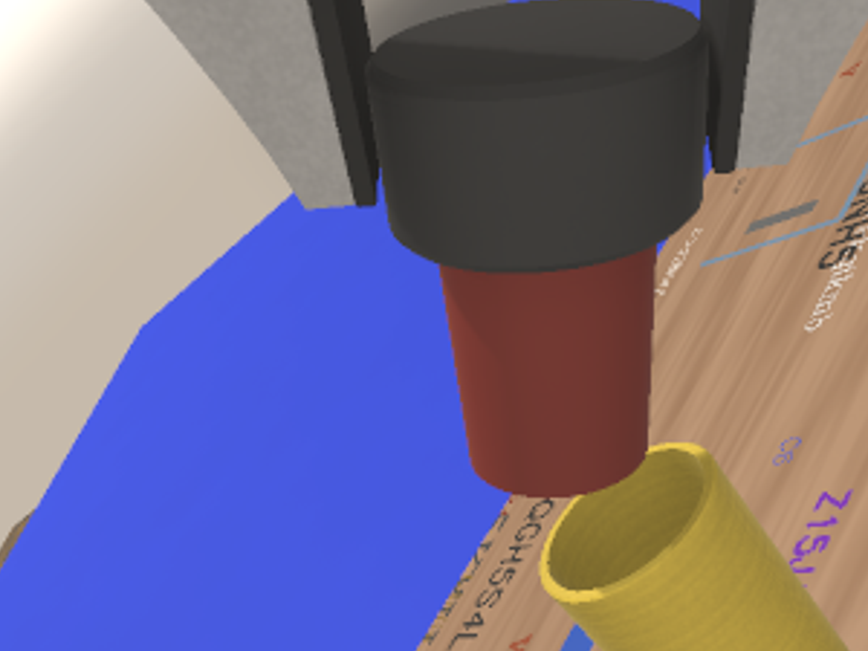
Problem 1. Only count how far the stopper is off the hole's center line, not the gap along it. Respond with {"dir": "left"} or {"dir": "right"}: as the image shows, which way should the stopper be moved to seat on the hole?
{"dir": "right"}
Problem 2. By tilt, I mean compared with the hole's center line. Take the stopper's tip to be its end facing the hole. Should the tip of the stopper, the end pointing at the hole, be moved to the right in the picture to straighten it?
Yes
